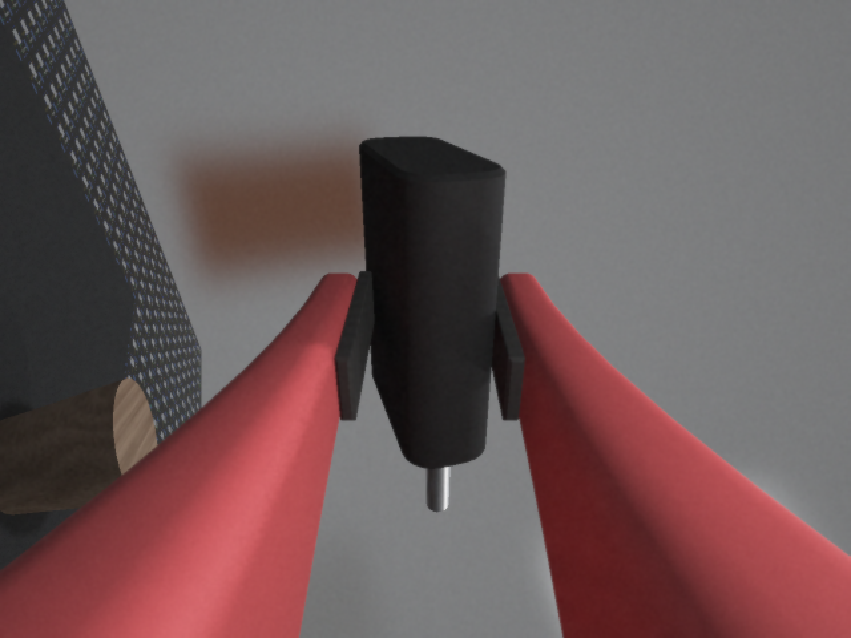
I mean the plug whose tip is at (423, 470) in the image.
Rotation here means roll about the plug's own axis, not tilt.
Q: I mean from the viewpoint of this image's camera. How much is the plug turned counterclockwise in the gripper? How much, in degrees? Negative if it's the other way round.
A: 17
